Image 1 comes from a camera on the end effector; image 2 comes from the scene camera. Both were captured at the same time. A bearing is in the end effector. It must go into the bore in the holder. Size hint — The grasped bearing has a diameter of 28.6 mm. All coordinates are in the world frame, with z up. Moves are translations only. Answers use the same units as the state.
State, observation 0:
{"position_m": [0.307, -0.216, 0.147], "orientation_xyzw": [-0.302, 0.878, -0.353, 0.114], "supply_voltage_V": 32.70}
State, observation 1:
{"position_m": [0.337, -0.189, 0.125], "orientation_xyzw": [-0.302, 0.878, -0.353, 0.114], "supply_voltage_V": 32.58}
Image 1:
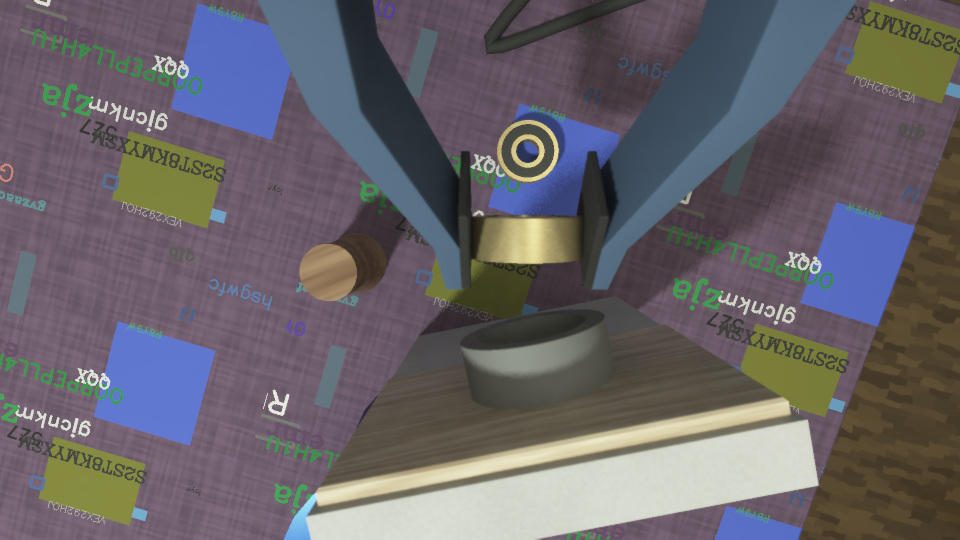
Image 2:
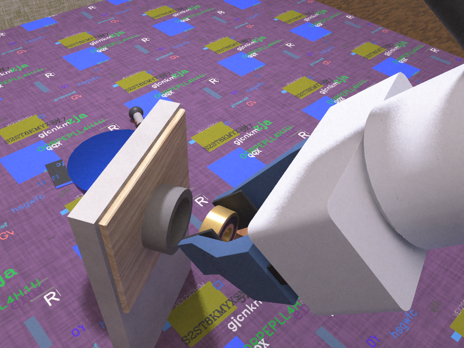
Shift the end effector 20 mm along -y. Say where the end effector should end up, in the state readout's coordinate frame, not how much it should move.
[0.337, -0.209, 0.125]
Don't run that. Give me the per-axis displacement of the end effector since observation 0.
[0.030, 0.027, -0.022]
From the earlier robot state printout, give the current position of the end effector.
[0.337, -0.189, 0.125]
